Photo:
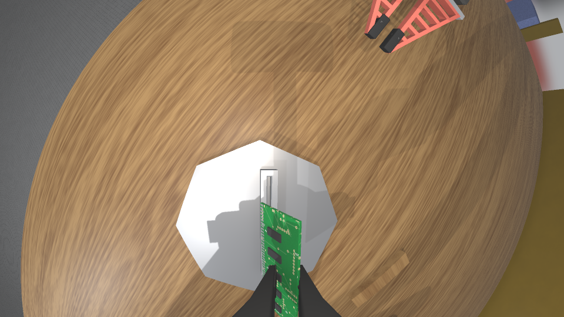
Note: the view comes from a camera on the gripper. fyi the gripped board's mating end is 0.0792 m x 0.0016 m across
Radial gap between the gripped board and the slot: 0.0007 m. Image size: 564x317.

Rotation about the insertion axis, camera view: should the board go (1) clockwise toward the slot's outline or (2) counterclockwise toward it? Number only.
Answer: 1

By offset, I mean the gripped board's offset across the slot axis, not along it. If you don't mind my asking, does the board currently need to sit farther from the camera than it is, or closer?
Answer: closer

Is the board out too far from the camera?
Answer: Yes

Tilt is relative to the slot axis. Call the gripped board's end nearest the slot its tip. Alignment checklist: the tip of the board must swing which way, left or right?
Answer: right

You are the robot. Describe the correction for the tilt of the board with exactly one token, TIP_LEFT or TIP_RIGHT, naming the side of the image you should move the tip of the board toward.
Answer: TIP_RIGHT

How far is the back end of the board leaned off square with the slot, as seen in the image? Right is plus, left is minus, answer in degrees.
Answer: 21°

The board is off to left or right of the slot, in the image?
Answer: Left

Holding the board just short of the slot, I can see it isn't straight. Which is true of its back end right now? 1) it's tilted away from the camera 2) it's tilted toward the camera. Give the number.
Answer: 1

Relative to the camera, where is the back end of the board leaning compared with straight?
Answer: Away from the camera
